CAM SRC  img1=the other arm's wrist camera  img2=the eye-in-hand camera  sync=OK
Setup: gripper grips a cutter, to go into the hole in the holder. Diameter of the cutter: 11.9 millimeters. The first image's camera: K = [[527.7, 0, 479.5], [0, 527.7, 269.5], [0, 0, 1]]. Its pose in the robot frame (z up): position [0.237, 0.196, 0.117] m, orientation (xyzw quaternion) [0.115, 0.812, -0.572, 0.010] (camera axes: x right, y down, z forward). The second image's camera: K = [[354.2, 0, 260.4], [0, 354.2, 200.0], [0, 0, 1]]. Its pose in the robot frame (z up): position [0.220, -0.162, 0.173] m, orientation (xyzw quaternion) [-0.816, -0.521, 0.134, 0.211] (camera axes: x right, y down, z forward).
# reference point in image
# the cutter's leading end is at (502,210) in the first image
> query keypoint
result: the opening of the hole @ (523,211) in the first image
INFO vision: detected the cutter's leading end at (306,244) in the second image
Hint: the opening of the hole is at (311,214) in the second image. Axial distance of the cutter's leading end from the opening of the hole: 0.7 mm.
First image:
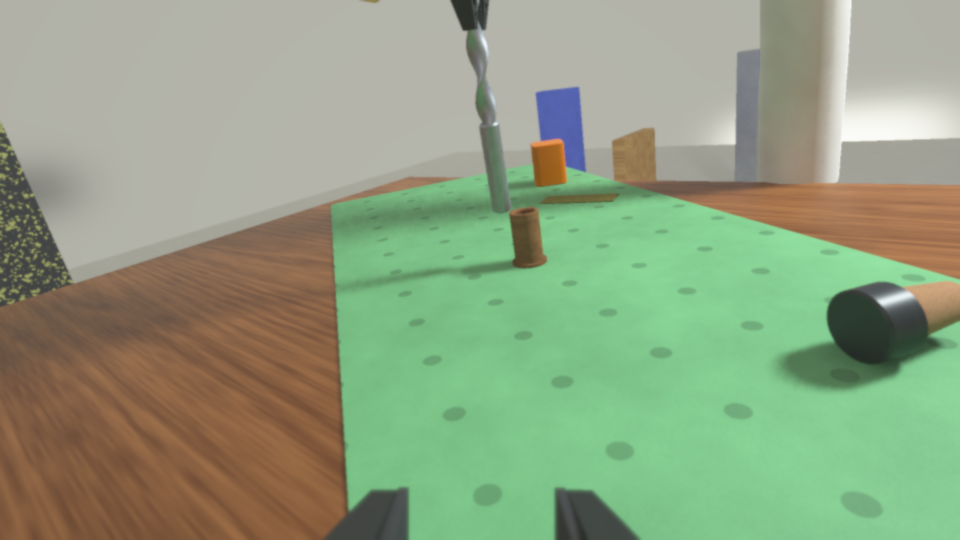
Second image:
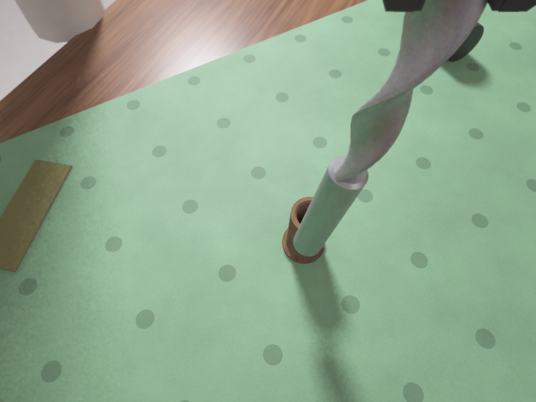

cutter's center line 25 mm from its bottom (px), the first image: (496,172)
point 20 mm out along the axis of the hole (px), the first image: (519,179)
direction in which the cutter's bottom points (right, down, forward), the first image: [0.16, 0.88, 0.45]
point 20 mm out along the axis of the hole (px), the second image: (317,191)
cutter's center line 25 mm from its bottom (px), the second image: (322,217)
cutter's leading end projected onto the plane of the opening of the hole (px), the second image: (306,244)
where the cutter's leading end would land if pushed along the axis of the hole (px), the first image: (502,211)
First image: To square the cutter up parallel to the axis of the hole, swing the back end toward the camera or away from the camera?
away
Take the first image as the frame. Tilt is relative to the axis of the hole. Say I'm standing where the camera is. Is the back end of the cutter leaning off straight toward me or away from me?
Toward
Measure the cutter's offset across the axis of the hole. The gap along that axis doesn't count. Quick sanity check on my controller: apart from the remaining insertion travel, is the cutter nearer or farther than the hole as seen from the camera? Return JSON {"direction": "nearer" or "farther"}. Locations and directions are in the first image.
{"direction": "farther"}
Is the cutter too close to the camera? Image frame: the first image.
No.
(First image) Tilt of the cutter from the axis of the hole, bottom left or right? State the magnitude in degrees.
1° right
